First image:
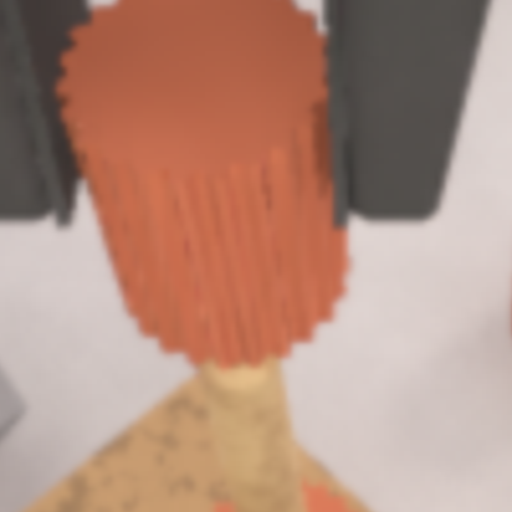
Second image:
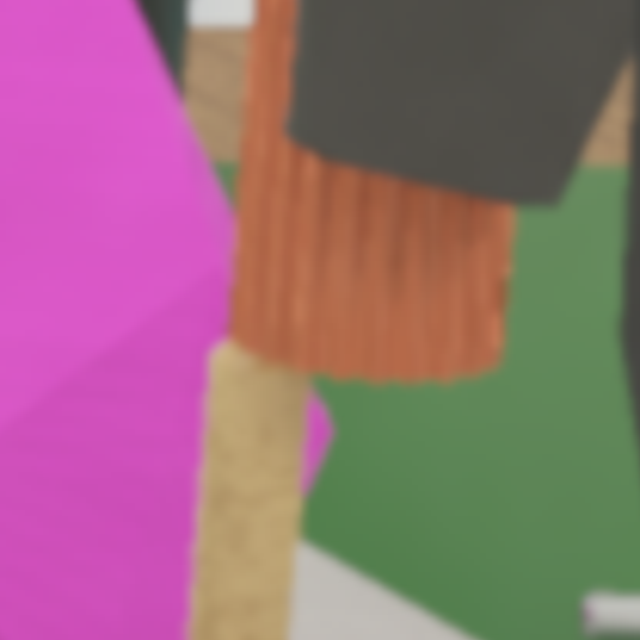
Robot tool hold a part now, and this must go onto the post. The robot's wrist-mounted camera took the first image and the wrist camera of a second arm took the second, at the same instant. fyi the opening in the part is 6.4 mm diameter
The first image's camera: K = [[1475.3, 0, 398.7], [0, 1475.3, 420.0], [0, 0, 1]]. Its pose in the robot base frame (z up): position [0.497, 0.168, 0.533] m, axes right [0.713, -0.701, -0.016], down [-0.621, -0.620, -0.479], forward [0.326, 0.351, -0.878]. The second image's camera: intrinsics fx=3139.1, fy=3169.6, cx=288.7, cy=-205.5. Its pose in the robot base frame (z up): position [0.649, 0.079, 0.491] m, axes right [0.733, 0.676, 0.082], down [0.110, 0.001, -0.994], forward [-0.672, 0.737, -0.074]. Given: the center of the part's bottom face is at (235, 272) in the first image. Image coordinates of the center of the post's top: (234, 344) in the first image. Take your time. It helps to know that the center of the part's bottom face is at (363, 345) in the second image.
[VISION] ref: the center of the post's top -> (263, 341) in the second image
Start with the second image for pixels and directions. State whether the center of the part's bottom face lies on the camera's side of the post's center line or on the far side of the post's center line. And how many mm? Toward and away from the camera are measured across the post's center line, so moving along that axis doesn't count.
Far side, 0.7 mm
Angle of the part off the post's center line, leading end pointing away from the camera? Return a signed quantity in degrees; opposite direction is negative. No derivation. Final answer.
0
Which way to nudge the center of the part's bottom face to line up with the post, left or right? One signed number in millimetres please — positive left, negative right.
6.0
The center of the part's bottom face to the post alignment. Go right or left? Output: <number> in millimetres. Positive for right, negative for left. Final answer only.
-6.0
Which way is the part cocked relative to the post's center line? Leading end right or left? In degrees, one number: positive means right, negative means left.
0
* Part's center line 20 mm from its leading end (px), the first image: (197, 83)
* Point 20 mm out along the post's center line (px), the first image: (195, 164)
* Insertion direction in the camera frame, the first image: [0.02, 0.48, 0.88]
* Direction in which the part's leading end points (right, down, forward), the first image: [0.02, 0.48, 0.88]
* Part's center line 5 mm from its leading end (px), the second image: (370, 261)
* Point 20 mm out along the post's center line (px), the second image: (290, 6)
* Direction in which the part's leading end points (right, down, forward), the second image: [-0.08, 0.99, 0.07]
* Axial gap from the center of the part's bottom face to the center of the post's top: 0.2 mm
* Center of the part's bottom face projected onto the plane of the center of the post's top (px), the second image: (363, 347)
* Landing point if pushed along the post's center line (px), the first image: (235, 273)
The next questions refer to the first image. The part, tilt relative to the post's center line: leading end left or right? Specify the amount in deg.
0 deg
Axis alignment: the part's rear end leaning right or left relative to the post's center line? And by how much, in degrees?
0 deg
